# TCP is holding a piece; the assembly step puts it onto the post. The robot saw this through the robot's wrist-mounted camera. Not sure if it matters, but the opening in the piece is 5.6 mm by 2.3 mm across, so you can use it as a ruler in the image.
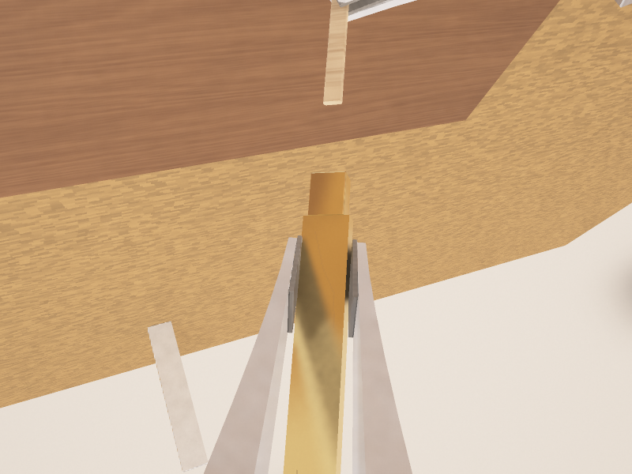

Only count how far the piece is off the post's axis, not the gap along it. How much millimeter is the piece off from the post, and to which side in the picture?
1.0 mm to the right
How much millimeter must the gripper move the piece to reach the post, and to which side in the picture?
1.0 mm to the left
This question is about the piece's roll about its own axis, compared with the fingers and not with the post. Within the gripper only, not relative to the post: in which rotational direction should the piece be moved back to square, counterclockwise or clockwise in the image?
Clockwise
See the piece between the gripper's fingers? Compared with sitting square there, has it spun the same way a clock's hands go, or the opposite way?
It has spun the opposite way to a clock's hands, by 14°.
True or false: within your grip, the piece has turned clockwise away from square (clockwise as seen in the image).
False
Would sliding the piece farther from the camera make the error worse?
Yes
